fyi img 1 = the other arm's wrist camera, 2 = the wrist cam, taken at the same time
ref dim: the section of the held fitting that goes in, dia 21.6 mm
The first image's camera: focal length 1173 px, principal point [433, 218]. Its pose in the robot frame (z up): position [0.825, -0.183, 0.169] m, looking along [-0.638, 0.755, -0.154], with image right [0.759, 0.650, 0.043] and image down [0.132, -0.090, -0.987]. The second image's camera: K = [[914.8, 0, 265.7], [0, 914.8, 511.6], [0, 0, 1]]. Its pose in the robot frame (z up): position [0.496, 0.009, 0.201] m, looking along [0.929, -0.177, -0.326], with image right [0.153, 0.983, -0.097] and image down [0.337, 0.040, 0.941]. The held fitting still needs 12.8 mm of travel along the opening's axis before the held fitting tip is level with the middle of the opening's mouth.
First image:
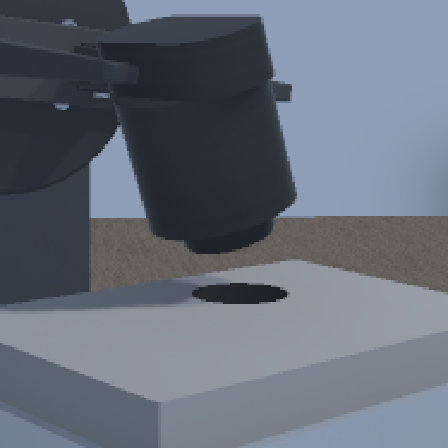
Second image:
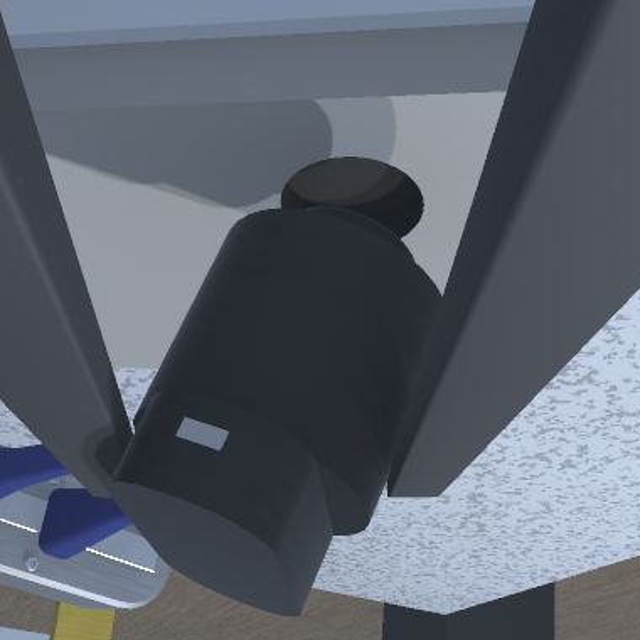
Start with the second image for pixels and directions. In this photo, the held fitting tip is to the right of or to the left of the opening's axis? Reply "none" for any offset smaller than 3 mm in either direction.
none
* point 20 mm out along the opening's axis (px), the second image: [342, 316]
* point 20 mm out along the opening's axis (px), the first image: [242, 209]
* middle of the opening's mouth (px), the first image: [240, 293]
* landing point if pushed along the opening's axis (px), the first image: [229, 288]
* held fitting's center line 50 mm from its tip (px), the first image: [177, 31]
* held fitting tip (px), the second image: [351, 254]
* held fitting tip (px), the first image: [230, 236]
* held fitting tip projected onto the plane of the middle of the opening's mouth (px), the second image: [356, 183]
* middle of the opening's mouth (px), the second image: [351, 206]
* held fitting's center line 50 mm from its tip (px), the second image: [213, 554]

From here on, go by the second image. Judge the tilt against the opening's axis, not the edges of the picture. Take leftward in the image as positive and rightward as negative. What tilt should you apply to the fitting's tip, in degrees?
18°

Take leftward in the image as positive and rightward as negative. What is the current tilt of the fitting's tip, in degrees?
-18°

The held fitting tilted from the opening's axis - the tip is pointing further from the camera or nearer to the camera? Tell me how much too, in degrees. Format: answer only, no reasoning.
nearer, 1°

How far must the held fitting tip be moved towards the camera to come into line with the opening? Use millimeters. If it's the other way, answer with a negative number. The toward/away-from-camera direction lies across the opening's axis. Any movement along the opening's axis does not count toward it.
-5.4

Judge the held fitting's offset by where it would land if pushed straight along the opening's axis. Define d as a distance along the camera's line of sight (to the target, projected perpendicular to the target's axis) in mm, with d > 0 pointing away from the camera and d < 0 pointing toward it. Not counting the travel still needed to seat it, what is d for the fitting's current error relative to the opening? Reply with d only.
-5.4
